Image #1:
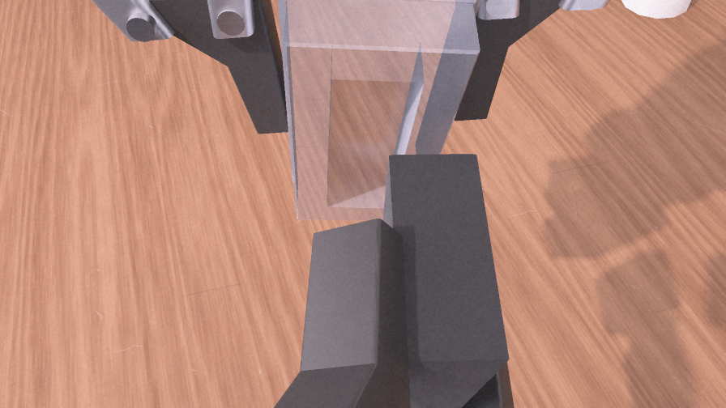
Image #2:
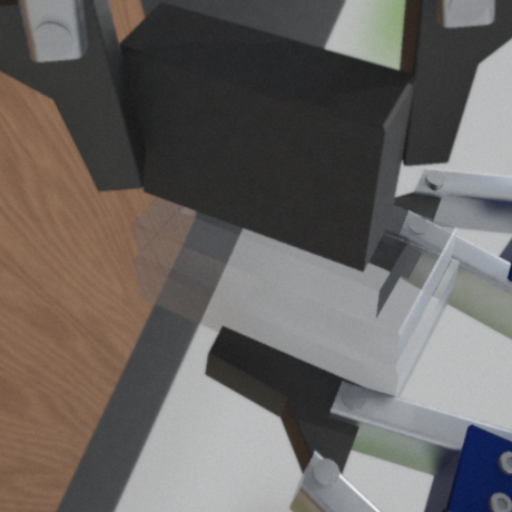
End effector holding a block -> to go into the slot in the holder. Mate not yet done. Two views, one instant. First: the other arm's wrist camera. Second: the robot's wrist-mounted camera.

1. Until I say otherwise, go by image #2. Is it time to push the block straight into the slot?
No. Swing the block's back end 2° to the left, pivoting on its leading end. Roll it 4° clockwise, as seen from its back end. Move the block 4.7 mm to the right and 7.4 mm further from the camera. Then guide it straight in.

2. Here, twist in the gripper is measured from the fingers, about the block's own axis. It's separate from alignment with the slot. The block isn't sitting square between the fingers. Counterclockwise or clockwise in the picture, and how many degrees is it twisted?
Clockwise, 29°

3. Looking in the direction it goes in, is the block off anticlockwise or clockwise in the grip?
clockwise

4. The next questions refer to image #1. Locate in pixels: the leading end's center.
(418, 219)

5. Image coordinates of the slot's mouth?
(366, 156)

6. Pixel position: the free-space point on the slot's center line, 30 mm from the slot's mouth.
(370, 316)

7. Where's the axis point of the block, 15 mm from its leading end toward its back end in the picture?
(425, 301)

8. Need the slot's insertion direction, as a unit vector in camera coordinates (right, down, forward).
[-0.02, -0.89, 0.46]

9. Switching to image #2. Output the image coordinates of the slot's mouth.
(292, 225)

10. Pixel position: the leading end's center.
(265, 207)

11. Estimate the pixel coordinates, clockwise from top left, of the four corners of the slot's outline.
(218, 168), (410, 238), (379, 291), (180, 212)

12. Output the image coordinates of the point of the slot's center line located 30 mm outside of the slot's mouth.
(289, 95)

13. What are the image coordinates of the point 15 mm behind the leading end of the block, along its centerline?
(264, 140)

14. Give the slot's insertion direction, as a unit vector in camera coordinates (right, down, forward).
[0.04, 0.62, 0.78]

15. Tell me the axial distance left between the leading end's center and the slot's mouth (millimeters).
12.7

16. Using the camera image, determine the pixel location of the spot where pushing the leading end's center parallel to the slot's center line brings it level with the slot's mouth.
(268, 255)

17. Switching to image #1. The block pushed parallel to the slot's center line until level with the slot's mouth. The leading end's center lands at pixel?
(413, 158)

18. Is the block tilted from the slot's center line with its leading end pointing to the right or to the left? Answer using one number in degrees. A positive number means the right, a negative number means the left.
-1

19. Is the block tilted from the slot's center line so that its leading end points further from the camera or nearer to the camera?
Further

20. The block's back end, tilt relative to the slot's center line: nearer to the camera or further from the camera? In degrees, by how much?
3° nearer
